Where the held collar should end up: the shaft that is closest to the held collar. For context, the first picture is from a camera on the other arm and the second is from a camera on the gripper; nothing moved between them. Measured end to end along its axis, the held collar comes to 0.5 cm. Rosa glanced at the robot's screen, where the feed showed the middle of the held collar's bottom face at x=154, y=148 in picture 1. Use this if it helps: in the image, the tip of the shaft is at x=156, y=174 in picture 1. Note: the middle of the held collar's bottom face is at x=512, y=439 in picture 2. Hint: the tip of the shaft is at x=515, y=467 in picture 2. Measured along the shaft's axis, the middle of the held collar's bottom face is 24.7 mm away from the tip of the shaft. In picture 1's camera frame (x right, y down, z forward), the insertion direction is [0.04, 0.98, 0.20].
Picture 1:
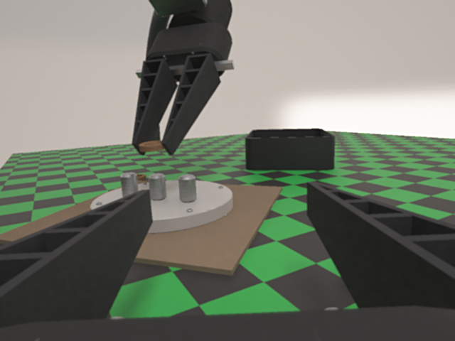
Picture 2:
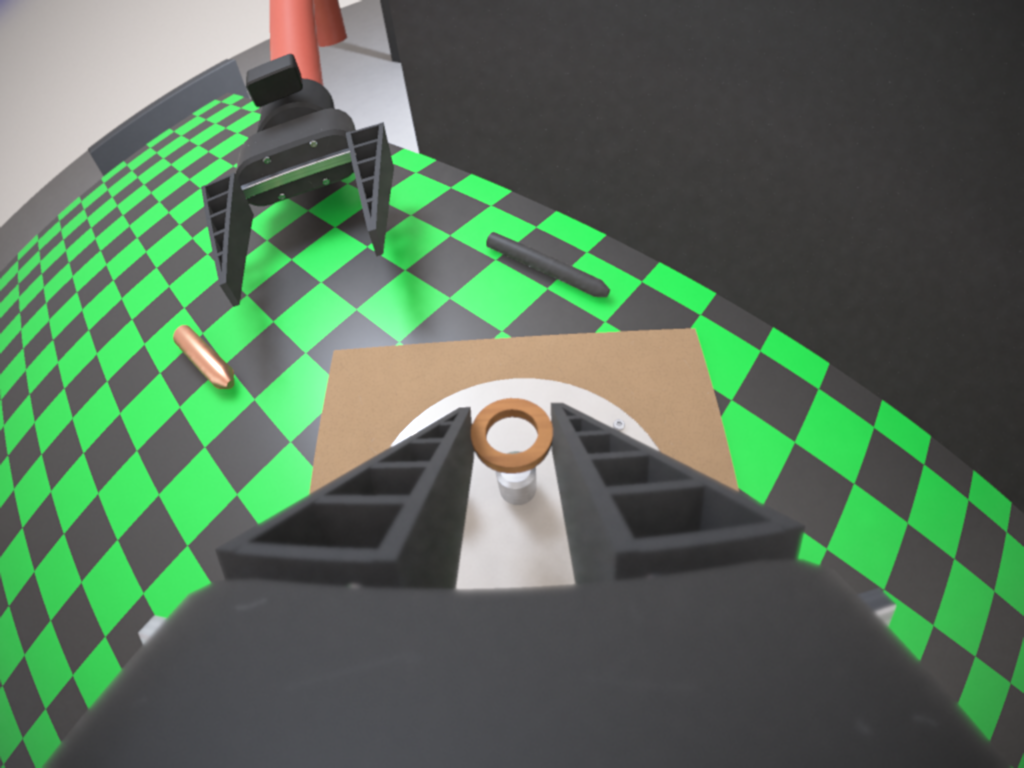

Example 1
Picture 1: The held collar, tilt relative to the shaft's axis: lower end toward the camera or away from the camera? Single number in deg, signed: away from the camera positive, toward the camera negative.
4

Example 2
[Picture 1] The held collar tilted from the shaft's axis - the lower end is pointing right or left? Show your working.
Lower end at x=154, y=148
10 mm back along its center line: x=152, y=138
If it were straight, that would be at x=153, y=137
The difference has a component of 0.7 px left
At about 1.11 px/mm, that's 0.7 / 1.11 = 0.6 mm
Its upper end leans asin(0.6 / 10) = 3° that way, so its lower end points right
Final answer: right
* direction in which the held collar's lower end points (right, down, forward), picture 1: [0.08, 0.96, 0.28]
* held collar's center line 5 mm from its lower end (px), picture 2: x=511, y=431
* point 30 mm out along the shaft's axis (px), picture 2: x=511, y=432
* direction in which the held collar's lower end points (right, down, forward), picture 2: [0.04, 0.61, 0.79]
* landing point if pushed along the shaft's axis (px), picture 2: x=515, y=467
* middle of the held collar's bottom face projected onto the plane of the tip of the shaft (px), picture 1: x=156, y=174
